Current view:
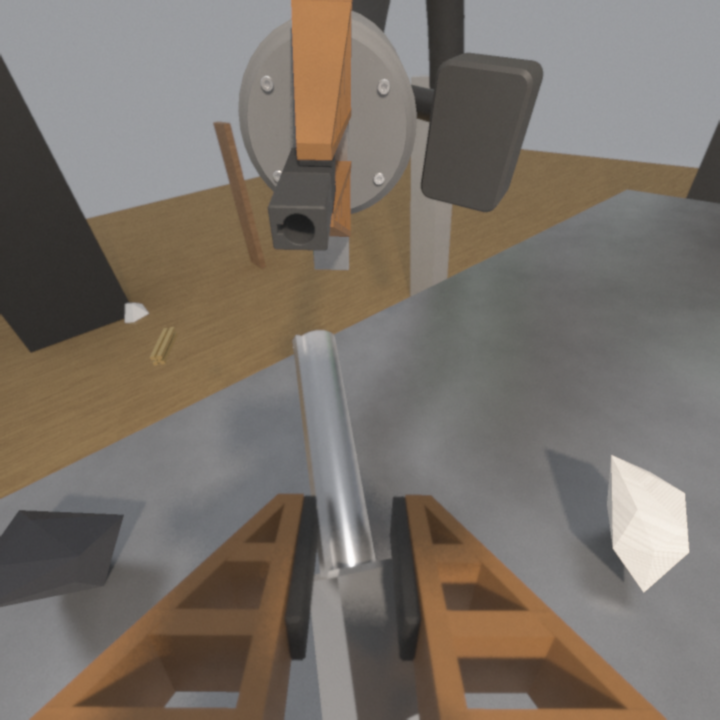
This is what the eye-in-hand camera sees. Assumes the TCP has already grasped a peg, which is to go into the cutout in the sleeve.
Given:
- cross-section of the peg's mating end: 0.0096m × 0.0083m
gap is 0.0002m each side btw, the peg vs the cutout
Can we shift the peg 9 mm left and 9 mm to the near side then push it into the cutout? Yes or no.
No. Tilt the peg's tail end 14° left and 13° to the near side, pivoting on its tip. Roll it 26° counterclockwise, as seen from its tail end. Then make that move, and guide it straight in.

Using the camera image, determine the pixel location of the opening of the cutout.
[298, 229]

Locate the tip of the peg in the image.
[316, 340]

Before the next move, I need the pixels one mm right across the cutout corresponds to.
3.9

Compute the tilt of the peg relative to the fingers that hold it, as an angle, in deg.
34°

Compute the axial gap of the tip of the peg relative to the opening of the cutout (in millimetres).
31 mm

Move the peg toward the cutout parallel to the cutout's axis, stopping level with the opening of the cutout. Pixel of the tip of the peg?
[325, 267]
